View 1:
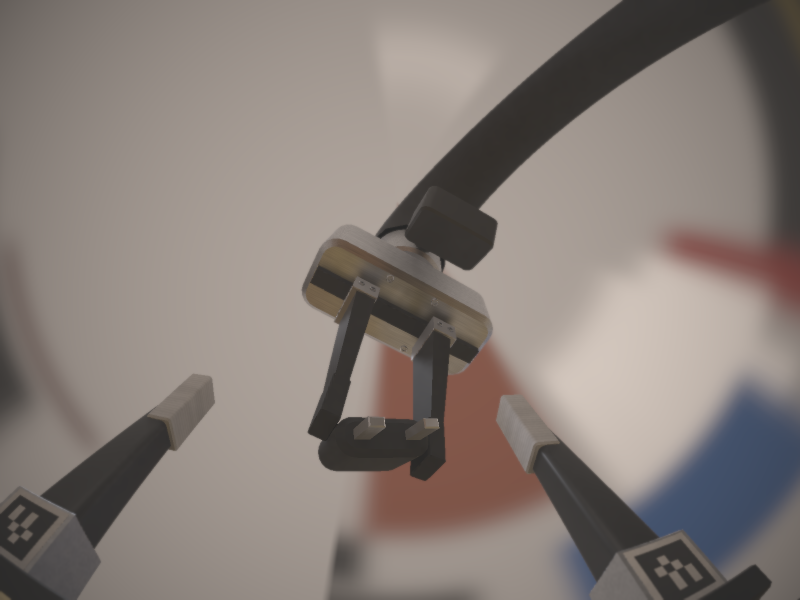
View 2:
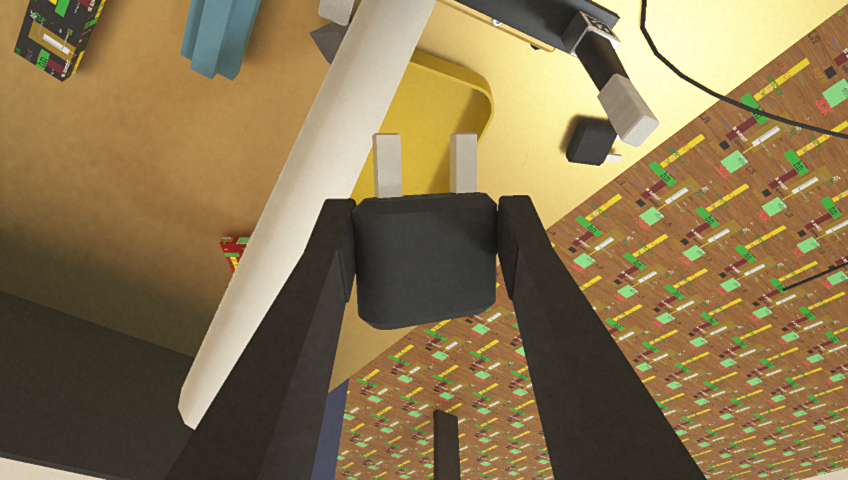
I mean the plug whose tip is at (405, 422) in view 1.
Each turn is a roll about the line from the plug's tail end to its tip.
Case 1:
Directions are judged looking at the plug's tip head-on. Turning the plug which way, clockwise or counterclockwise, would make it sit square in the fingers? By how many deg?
Clockwise, 22°
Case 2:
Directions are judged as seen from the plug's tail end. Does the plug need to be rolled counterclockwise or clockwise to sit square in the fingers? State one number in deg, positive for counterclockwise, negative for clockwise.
22
